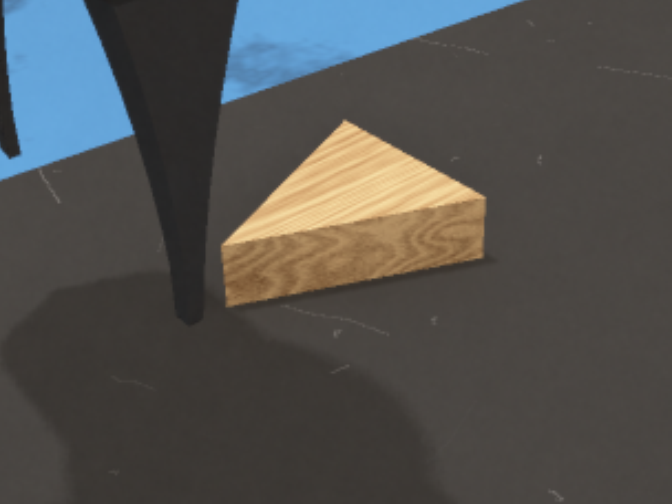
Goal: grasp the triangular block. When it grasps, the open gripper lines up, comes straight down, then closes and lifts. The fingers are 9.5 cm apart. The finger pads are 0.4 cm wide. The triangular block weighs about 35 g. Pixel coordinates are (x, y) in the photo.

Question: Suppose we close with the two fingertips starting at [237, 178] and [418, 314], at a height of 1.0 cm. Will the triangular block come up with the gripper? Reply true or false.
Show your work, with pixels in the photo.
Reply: Way in: clear.
The fingers overlap it by 1.3 cm from their tips.
Width at the pads: 3.1 cm
Once gripped, the pads press on it about 25° from head-on.
Weight: about 35 g
Center of mass: [352, 214], 1.6 cm horizontally from the middle of where it's gripped
The pads can hold that.
Answer: true
